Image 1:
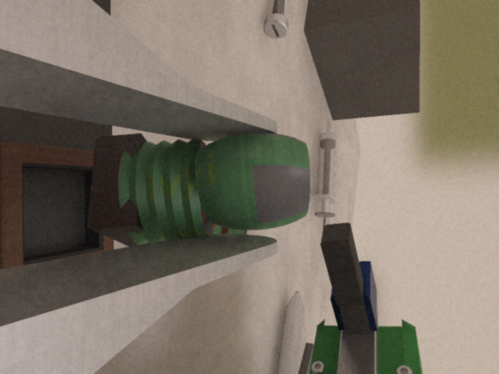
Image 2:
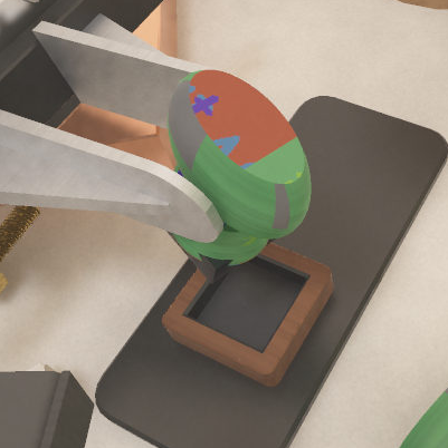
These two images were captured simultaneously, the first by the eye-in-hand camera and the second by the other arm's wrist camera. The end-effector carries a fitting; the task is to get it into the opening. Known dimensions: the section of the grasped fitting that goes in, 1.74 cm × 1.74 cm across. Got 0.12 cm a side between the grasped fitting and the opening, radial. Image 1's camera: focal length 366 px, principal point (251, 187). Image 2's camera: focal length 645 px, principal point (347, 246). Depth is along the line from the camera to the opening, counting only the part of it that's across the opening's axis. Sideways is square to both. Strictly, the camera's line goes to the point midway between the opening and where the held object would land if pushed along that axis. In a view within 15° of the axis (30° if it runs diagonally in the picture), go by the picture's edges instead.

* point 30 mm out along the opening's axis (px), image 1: (174, 212)
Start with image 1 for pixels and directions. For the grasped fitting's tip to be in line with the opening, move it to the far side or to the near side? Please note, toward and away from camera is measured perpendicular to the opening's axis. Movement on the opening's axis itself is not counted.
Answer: far side
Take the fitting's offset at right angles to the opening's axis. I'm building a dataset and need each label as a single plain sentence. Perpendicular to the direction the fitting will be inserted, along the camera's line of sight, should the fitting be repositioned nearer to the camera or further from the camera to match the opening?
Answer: It should be repositioned further from the camera.
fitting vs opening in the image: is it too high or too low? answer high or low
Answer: high
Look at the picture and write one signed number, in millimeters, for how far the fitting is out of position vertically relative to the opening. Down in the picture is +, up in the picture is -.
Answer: -3.2 mm
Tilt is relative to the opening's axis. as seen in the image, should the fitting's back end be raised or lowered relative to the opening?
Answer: it should be lowered.
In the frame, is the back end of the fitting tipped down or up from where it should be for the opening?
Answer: up
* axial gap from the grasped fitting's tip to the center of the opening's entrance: 0.0185 m
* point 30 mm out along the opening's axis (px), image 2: (215, 219)
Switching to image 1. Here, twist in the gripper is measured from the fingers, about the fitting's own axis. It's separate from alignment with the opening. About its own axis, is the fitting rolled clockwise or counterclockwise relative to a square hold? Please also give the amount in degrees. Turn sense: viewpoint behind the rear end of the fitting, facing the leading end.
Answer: clockwise, 19°
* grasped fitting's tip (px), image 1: (111, 196)
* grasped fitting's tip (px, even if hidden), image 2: (217, 230)
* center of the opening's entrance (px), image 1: (67, 211)
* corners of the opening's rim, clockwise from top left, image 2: (234, 245), (306, 276), (261, 349), (186, 313)
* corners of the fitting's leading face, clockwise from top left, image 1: (95, 140), (129, 172), (125, 245), (87, 227)
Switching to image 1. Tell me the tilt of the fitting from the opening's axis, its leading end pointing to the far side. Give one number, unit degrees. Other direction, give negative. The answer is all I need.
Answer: -22
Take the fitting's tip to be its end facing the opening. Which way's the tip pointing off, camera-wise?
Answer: Toward the camera.
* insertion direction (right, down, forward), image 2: [0.07, 0.53, 0.85]
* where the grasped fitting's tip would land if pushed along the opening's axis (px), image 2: (236, 274)
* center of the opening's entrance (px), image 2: (247, 294)
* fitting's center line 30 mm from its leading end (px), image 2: (239, 153)
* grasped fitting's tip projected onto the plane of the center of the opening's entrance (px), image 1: (47, 196)
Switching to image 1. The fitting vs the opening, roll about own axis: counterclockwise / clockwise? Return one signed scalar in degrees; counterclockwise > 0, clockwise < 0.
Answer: -18
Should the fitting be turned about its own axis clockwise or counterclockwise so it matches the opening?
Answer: counterclockwise
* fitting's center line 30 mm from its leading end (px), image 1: (262, 184)
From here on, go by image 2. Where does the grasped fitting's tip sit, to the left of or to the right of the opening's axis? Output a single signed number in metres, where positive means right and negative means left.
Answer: -0.0004
